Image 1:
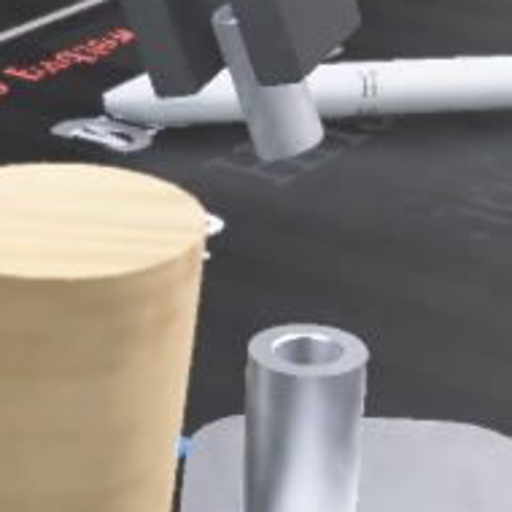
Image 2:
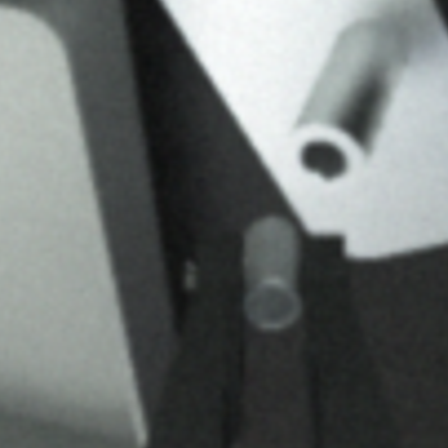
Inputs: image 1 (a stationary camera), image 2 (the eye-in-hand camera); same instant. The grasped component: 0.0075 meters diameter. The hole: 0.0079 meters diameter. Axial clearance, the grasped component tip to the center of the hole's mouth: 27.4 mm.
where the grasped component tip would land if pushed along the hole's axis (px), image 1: [278, 370]
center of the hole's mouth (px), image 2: [323, 160]
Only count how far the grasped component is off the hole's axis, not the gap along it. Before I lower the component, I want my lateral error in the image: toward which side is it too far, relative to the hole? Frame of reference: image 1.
The left.
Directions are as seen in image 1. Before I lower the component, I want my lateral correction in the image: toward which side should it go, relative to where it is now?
The right.
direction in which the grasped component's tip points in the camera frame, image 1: [0.34, 0.83, 0.45]
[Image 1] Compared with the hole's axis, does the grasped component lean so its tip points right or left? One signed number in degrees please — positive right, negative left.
21
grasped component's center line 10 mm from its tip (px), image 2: [272, 280]
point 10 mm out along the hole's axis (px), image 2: [306, 199]
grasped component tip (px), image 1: [290, 143]
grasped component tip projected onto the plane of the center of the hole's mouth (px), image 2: [324, 126]
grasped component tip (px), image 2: [272, 240]
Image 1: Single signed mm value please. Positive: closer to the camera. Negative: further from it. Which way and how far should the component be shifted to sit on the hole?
-5.9
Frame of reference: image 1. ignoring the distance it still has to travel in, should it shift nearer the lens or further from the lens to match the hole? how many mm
further from the lens, 5.9 mm
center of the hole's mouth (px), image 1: [307, 349]
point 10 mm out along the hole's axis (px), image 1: [312, 271]
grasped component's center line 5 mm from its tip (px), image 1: [276, 102]
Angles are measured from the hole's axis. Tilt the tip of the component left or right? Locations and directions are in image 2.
Right
